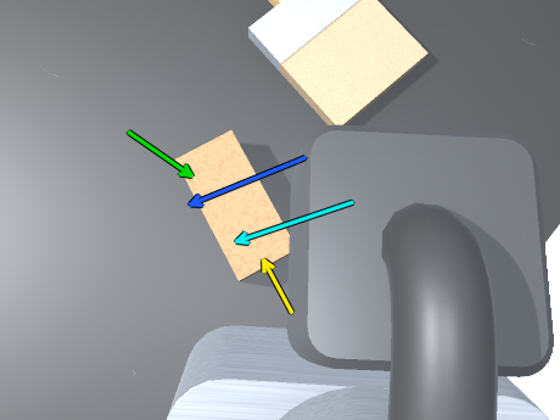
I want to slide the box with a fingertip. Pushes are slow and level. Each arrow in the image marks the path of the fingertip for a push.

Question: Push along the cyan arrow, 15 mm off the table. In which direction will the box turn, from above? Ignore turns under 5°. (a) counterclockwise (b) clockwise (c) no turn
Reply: b
